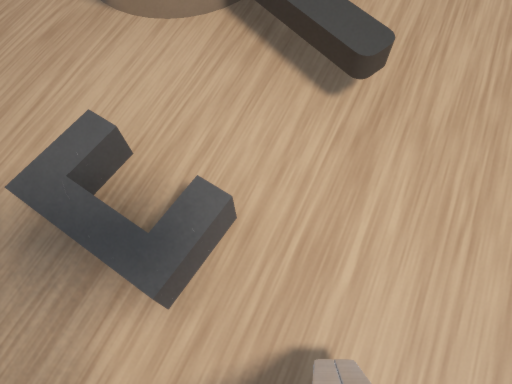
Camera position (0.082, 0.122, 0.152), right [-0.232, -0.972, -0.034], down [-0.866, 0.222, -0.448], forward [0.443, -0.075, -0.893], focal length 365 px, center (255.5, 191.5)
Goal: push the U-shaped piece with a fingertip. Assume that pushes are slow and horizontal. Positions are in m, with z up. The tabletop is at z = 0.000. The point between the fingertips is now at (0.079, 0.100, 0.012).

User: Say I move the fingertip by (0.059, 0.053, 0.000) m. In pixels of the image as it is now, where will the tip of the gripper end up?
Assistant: (161, 242)

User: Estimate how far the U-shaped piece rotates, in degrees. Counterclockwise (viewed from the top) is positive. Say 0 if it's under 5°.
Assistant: 0
